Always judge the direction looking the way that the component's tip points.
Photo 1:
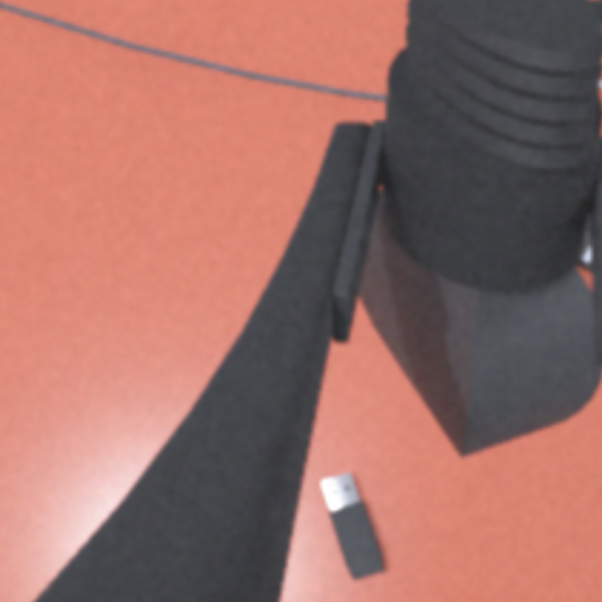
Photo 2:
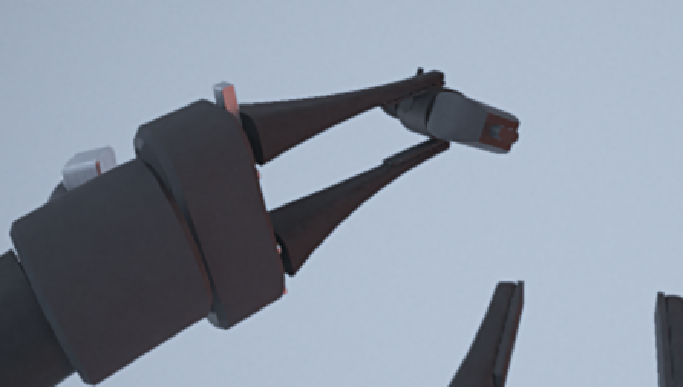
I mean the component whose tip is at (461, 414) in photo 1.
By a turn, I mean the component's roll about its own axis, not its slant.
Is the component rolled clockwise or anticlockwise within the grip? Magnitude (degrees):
anticlockwise, 31°
